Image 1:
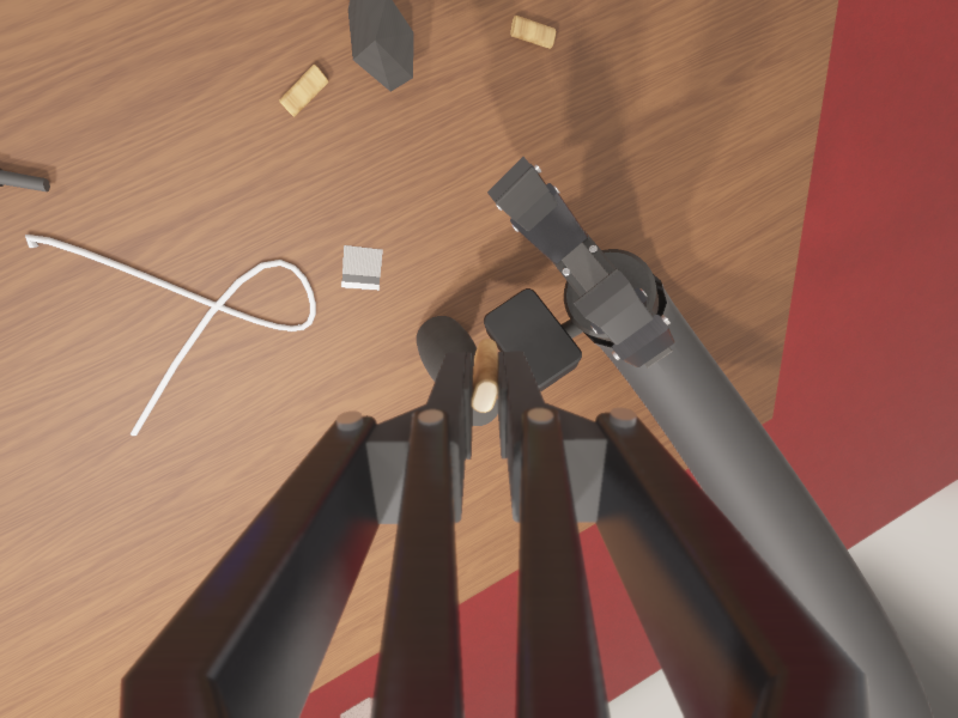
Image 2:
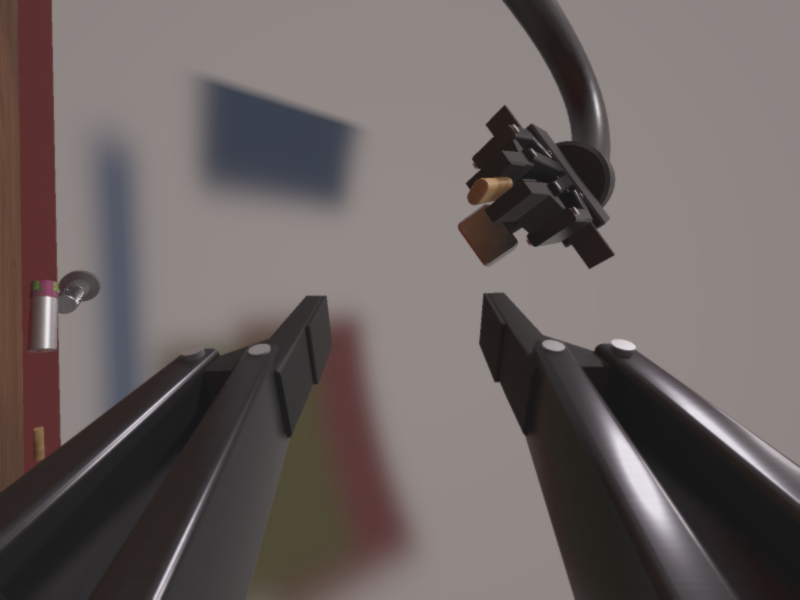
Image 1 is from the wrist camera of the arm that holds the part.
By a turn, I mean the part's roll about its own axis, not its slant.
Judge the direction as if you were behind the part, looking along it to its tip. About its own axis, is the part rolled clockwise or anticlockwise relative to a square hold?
clockwise
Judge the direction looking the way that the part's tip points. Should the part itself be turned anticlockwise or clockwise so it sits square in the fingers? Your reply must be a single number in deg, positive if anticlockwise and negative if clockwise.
17
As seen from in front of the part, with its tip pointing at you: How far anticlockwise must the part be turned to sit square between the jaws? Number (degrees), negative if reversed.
-17
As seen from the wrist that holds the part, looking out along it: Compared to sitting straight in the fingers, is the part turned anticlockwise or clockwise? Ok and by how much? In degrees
17 deg clockwise
